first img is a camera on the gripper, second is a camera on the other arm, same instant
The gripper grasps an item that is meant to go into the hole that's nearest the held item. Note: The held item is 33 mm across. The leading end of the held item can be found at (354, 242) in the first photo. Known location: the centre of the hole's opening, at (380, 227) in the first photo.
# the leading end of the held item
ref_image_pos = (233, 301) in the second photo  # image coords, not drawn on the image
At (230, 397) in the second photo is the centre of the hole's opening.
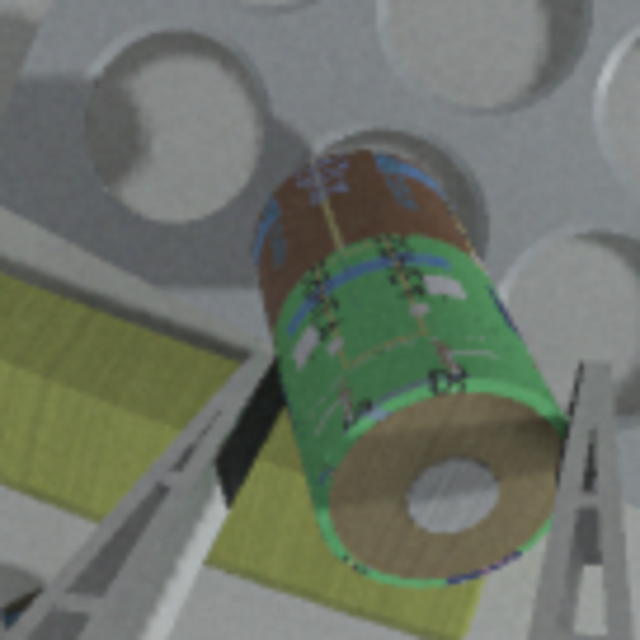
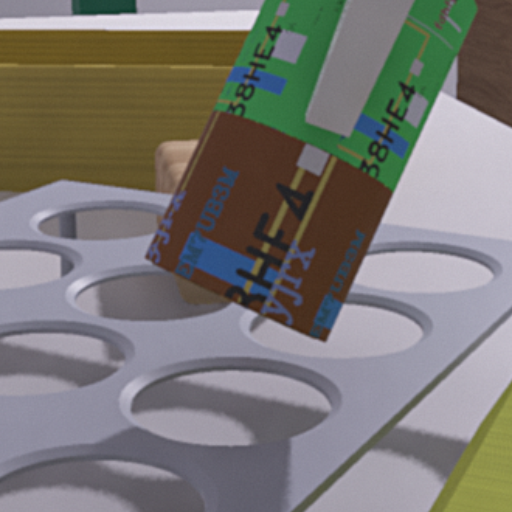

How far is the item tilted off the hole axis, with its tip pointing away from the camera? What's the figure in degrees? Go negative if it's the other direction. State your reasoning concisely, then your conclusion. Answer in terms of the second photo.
If it were straight, the item would be seen about 71° from end-on
It's seen about 89° from end-on
Its tail end leans 89 - 71 = 18° further from the camera, so its tip points nearer to the camera
=> -18
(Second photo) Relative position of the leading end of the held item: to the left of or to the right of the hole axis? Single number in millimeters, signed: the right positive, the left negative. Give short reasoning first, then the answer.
Tip at (233, 301), hole at (230, 397)
Gap along the axis ≈ 17.7 mm
Pushed straight in, it lands at (235, 401)
Its miss has a component of 4.4 px to the right
Scale that way ≈ 5.94 px/mm
Offset = 4.4 / 5.94 = 0.7 mm
=> +0.7
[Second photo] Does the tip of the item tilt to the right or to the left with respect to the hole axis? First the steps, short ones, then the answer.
Tip at (233, 301)
30 mm back along its center line: (309, 137)
If it were straight, that would be at (231, 122)
The difference has a component of 79.4 px to the right
At about 6.14 px/mm, that's 79.4 / 6.14 = 12.9 mm
Its tail end leans asin(12.9 / 30) = 25° that way, so its tip points to the left
=> left
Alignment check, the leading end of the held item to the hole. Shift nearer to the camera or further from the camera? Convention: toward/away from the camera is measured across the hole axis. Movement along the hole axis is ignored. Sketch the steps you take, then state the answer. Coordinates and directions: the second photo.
Tip at (233, 301), hole at (230, 397)
Gap along the axis ≈ 17.7 mm
Pushed straight in, it lands at (235, 401)
Its miss has a component of 4.3 px nearer to the camera
Scale that way ≈ 2.37 px/mm
Offset = 4.3 / 2.37 = 1.8 mm
=> further
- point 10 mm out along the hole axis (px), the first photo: (372, 233)
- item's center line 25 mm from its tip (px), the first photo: (386, 329)
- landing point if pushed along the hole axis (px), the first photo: (370, 232)
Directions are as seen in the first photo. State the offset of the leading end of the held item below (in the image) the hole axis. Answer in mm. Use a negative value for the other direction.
+0.9
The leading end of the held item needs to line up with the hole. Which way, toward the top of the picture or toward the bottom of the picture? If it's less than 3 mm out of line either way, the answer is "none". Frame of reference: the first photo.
none
